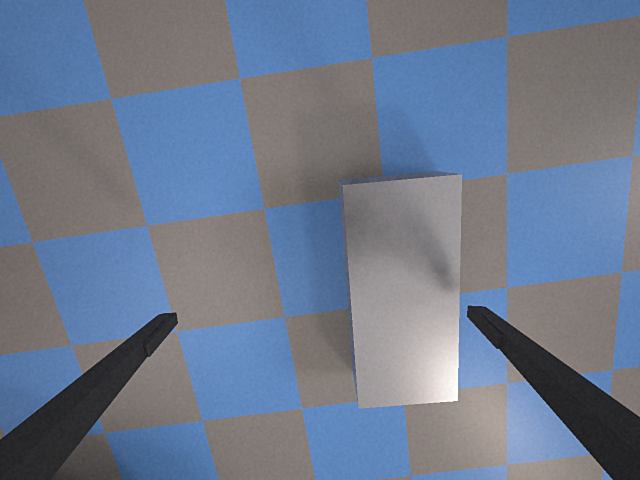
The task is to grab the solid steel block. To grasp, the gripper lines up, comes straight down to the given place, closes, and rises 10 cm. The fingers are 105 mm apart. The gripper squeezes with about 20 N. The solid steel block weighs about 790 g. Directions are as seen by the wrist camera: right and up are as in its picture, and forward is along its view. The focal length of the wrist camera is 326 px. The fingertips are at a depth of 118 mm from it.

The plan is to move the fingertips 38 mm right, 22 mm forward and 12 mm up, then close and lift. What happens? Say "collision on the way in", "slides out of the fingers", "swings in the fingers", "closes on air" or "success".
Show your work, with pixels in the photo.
Open fingertips: (288, 276) and (532, 270)
Their height above the table: 11 mm
Way in: clear.
The fingers overlap it by 14 mm from their tips.
Width at the pads: 42 mm
Once gripped, the pads press on it head-on.
Weight: about 790 g
Center of mass: (398, 290), 7 mm horizontally from the middle of where it's gripped
The pads can hold that.
Answer: success

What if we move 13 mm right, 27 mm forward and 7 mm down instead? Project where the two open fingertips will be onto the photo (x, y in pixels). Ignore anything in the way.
(233, 320) and (469, 314)

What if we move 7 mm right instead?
(197, 317) and (486, 310)

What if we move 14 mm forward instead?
(192, 309) and (451, 303)
